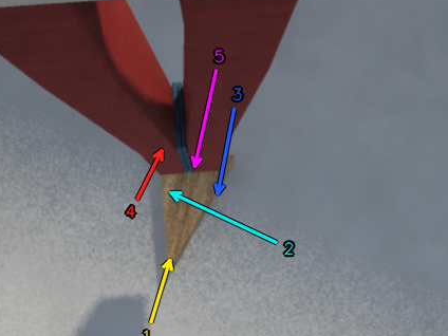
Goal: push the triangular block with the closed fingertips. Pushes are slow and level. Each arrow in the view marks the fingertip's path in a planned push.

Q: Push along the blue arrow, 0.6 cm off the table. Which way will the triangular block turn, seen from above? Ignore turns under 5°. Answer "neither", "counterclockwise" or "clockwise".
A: clockwise
